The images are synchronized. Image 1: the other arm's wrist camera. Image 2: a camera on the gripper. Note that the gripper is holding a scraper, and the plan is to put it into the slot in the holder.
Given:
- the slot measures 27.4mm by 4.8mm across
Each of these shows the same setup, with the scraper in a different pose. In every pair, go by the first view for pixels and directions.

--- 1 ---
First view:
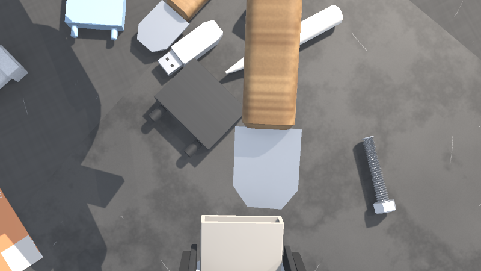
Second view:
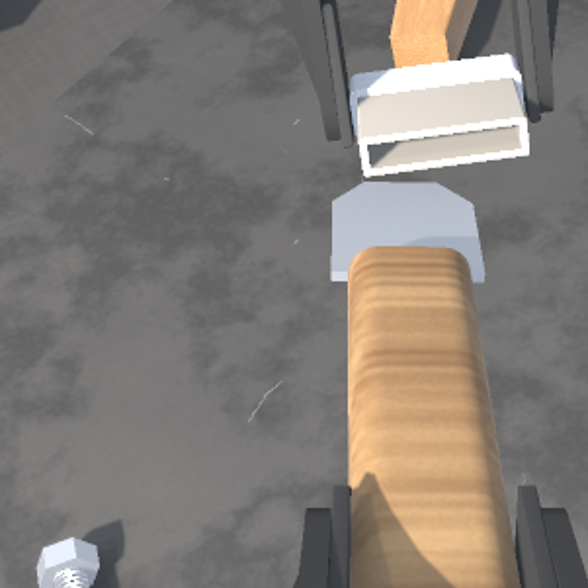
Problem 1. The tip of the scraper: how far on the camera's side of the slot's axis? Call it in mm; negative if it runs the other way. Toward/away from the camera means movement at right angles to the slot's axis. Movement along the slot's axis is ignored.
-5.6

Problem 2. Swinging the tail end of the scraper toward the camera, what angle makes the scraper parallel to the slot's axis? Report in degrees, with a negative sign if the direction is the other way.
3

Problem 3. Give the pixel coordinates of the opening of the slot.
(242, 219)

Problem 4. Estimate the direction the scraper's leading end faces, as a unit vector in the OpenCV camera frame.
[-0.03, 0.98, 0.17]

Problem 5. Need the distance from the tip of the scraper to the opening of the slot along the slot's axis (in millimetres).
2.9

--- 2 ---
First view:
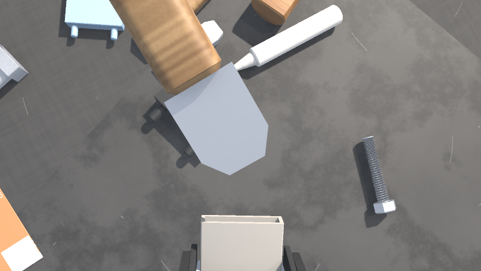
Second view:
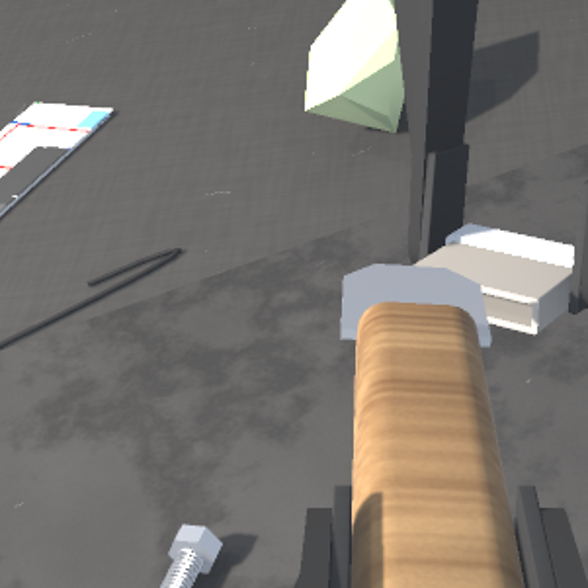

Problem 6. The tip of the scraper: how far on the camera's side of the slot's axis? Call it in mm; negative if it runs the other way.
15.1

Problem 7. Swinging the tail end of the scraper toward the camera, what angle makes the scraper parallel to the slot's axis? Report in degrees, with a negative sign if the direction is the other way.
-2

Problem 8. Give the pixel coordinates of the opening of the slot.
(242, 219)

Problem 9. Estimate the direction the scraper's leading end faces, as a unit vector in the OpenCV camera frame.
[0.51, 0.84, 0.20]

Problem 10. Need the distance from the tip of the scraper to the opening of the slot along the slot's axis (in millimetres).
24.5

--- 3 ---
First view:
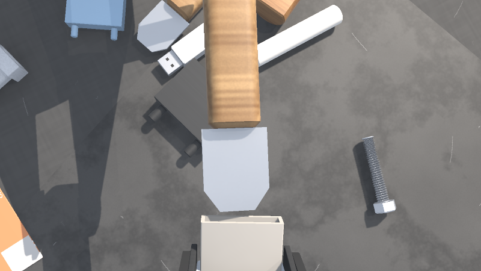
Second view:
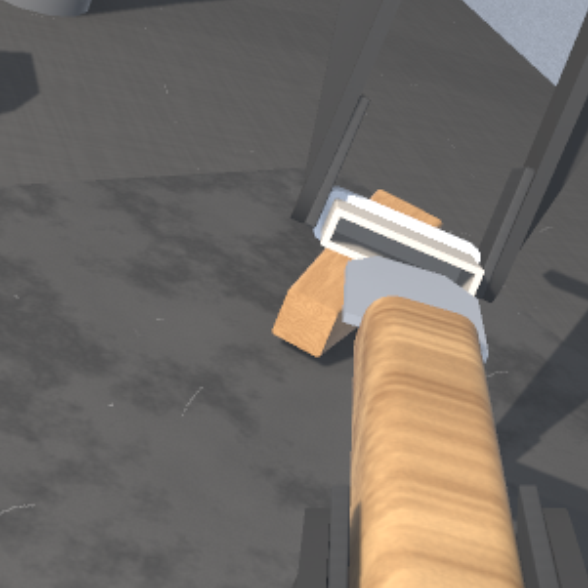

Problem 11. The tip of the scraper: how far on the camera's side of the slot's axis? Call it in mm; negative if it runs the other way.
-0.8

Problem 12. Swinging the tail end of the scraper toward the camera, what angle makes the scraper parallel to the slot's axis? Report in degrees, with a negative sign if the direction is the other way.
13

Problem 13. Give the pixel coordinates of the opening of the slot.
(242, 219)

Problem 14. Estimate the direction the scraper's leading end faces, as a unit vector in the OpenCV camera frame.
[0.04, 1.00, 0.00]

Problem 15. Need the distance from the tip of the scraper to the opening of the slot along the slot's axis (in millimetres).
3.0
